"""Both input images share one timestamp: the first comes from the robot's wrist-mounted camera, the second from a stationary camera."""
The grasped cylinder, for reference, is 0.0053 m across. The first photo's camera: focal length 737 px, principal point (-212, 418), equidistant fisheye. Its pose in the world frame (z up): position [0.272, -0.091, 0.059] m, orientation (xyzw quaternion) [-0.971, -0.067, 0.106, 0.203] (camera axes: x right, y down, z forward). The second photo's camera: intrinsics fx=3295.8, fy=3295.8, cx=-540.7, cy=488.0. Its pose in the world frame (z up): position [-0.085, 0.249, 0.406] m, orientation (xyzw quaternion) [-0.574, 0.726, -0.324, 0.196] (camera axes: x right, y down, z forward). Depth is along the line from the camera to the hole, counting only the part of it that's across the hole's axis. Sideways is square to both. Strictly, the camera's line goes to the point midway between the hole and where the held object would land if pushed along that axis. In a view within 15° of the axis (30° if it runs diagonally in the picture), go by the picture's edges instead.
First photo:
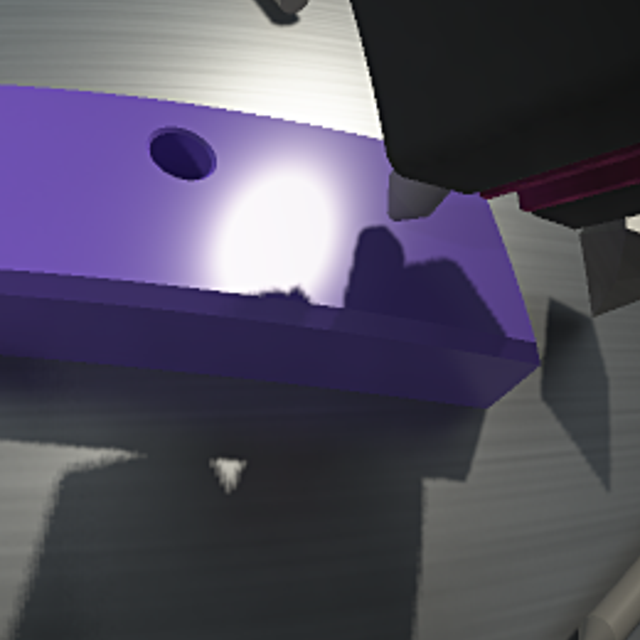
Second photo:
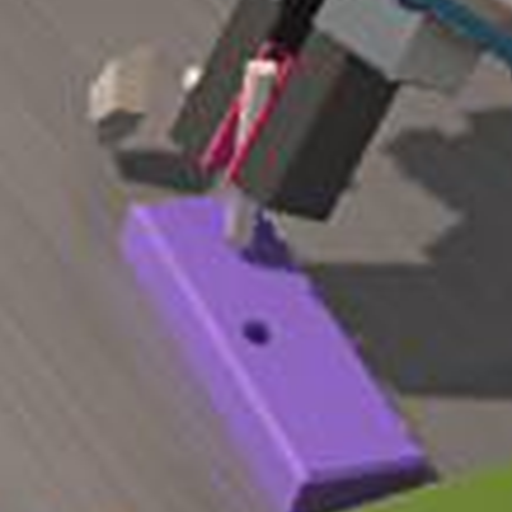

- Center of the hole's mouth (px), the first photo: (181, 152)
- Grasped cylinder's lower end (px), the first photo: (392, 216)
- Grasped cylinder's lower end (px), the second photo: (236, 248)
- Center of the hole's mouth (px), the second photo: (260, 332)
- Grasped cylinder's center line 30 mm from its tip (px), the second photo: (256, 108)
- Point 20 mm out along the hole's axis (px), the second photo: (289, 250)
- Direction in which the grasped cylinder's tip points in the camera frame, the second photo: [0.02, 0.80, 0.60]
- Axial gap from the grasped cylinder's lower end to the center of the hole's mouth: 1.2 mm
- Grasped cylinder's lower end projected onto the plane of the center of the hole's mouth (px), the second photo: (235, 253)
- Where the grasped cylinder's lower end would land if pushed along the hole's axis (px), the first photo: (387, 223)
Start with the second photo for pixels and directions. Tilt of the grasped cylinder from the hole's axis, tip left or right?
Right
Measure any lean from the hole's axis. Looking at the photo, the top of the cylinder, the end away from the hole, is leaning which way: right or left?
left
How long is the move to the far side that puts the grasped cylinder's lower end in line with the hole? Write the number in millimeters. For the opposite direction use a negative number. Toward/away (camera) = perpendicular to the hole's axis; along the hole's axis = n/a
-19.5
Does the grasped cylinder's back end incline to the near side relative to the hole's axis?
No
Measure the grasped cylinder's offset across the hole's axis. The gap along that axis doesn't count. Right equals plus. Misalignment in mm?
-9.0 mm
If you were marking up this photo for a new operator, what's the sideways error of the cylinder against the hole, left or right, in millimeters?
Left, 9.0 mm
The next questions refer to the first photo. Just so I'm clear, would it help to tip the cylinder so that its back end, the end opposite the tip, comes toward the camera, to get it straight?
Yes
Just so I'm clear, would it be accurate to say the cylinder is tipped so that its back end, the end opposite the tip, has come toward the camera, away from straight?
No
